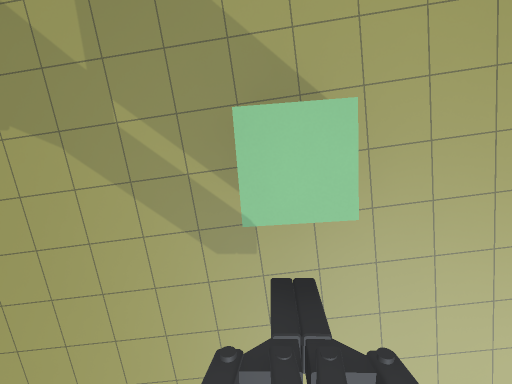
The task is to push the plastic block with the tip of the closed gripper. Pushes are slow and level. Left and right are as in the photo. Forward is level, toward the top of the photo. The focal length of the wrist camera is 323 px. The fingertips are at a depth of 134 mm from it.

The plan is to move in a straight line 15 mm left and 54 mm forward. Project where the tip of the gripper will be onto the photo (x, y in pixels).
(256, 162)

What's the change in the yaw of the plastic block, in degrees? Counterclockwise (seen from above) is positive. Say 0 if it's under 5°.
-26

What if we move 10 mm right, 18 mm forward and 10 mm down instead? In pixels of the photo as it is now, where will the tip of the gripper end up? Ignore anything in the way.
(313, 242)

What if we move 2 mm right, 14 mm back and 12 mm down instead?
(293, 308)
